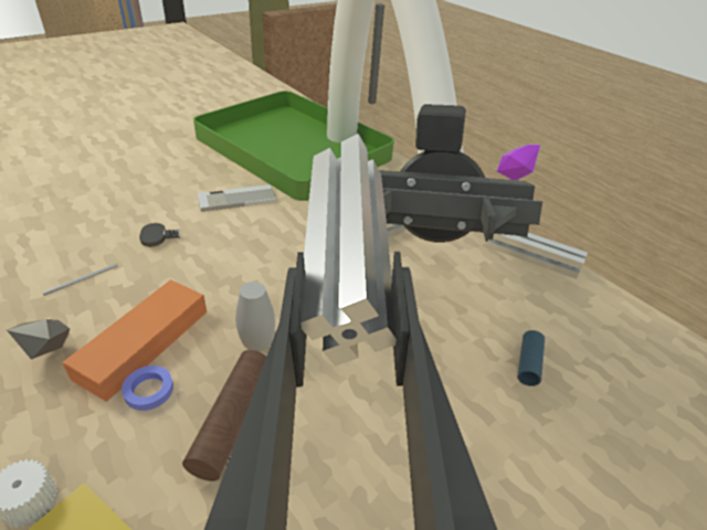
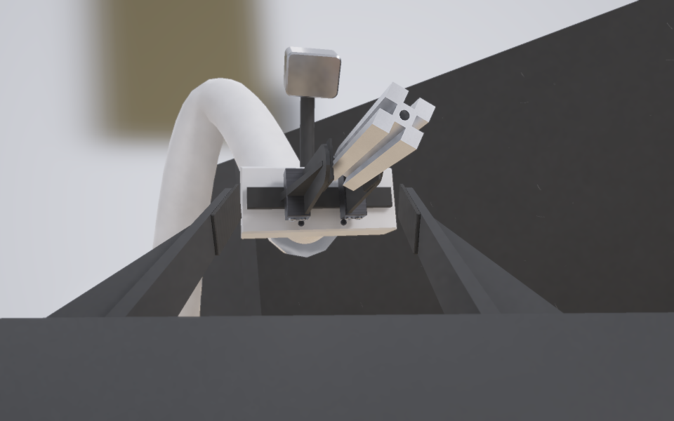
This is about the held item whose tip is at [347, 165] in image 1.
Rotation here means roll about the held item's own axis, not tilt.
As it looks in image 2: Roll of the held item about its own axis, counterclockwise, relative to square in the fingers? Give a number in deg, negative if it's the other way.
-28

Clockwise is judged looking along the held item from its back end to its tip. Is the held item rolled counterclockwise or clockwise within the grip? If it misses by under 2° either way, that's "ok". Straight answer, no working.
counterclockwise
